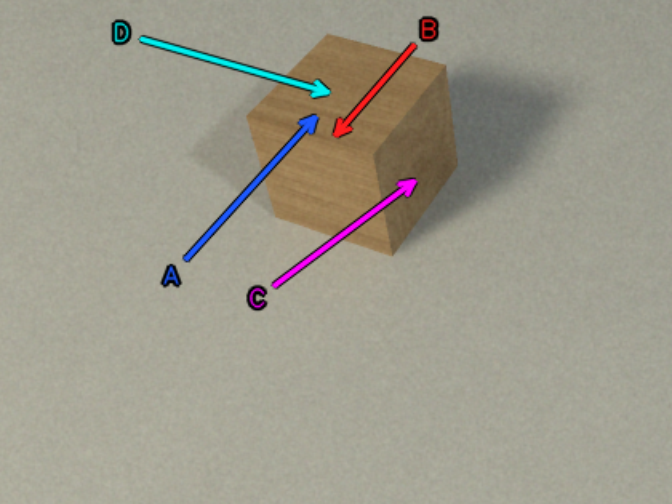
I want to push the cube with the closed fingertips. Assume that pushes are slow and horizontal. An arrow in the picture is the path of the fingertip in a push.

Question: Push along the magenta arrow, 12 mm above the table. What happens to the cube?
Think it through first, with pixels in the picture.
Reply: The push goes from [274, 285] to [413, 181].
In the picture, it goes mostly right.
The center of mass is at [359, 142]. Projected to the push's height, it's at [360, 148].
The push's line passes below the center of mass.
Pushing right, below the center of mass, turns it counterclockwise.
Answer: It slides, and turns counterclockwise by about 30° (seen from above).
